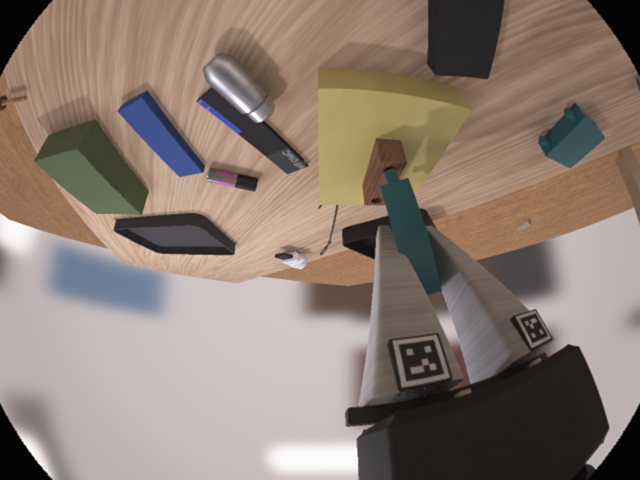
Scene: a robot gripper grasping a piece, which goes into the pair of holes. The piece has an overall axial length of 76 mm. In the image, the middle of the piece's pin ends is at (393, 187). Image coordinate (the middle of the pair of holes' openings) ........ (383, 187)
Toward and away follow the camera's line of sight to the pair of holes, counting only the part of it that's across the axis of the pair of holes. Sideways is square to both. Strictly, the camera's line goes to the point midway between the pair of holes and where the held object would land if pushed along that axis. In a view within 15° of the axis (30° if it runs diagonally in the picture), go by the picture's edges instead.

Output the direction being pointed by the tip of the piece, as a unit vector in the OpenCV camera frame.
[-0.15, -0.94, 0.32]
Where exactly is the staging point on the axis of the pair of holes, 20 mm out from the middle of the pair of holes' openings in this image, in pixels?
(386, 212)
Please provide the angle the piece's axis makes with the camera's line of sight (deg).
62.6
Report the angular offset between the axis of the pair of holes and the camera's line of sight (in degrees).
58.9
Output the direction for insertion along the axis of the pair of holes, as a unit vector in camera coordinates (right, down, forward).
[-0.01, -0.95, 0.32]
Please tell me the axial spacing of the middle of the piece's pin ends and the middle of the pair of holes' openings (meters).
0.002
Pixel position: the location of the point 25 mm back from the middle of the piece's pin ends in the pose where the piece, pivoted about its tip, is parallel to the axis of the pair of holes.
(398, 219)
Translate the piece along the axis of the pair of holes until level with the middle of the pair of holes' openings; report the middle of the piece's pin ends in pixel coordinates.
(392, 185)
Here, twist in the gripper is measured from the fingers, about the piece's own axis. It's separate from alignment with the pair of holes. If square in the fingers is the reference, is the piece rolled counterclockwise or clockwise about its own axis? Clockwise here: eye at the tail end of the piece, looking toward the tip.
counterclockwise
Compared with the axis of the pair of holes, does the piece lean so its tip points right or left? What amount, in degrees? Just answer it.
7.6 degrees left
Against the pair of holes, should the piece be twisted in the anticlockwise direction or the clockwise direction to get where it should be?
clockwise
